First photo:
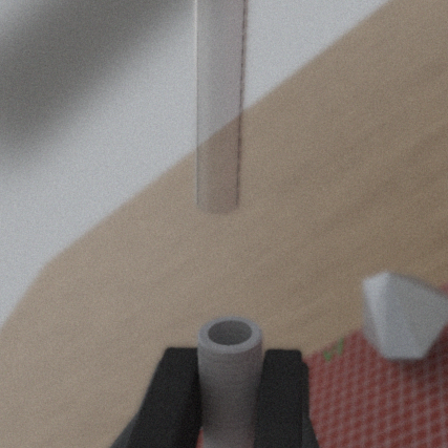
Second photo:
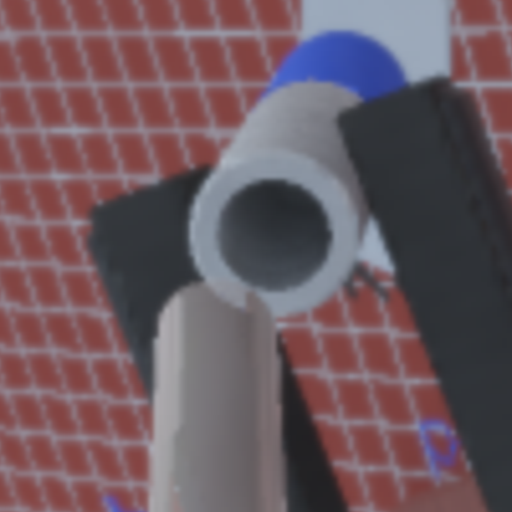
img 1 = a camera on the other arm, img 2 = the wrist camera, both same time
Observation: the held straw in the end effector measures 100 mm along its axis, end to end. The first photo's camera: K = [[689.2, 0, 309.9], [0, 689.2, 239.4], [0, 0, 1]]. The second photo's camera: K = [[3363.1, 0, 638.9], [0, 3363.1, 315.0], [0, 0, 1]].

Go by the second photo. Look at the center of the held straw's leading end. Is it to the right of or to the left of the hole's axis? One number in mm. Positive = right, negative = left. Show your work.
Tip at (217, 335), hole at (274, 235)
Gap along the axis ≈ 25.1 mm
Pushed straight in, it lands at (260, 250)
Its miss has a component of 14.3 px left
Scale that way ≈ 14.75 px/mm
Offset = 14.3 / 14.75 = 1.0 mm
Final answer: -1.0

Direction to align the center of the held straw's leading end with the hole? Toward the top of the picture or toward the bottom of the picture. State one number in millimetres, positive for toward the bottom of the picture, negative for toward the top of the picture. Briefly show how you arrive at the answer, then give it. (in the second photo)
Tip at (217, 335), hole at (274, 235)
Gap along the axis ≈ 25.1 mm
Pushed straight in, it lands at (260, 250)
Its miss has a component of 15.4 px toward the bottom of the picture
Scale that way ≈ 14.45 px/mm
Offset = 15.4 / 14.45 = 1.1 mm
Final answer: -1.1

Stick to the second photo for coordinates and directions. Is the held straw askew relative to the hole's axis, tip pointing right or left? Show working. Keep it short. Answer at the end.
Tip at (217, 335)
20 mm back along its center line: (217, 454)
If it were straight, that would be at (175, 418)
The difference has a component of 40.8 px right
At about 18.23 px/mm, that's 40.8 / 18.23 = 2.2 mm
Its rear end leans asin(2.2 / 20) = 6° that way, so its tip points left
Final answer: left
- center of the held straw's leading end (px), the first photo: (217, 203)
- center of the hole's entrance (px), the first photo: (229, 332)
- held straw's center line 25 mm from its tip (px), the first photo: (220, 49)
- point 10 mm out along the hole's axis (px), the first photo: (228, 283)
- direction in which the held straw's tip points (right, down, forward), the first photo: [-0.09, 0.82, 0.56]
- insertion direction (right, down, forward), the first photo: [-0.03, 0.89, 0.45]
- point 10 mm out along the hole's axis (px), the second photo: (258, 266)
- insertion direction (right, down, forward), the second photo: [-0.01, -0.22, 0.97]
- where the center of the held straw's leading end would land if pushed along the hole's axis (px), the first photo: (222, 334)

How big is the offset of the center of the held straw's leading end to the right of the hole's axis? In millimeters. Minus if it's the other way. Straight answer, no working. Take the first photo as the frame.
-1.4

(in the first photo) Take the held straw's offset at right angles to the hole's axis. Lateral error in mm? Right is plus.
-1.4 mm
